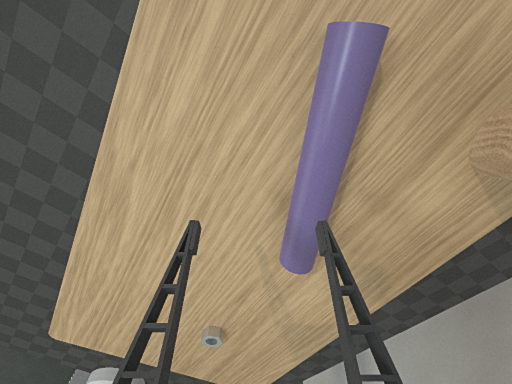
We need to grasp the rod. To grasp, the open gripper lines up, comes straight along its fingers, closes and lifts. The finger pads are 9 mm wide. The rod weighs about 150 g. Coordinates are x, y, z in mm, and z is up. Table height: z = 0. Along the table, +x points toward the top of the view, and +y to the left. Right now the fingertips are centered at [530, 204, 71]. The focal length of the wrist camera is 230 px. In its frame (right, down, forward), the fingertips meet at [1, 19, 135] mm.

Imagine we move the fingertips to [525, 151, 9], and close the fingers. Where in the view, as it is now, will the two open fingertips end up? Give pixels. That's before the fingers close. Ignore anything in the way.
[280, 183] and [362, 183]

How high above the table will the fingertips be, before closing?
9 mm

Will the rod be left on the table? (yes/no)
no
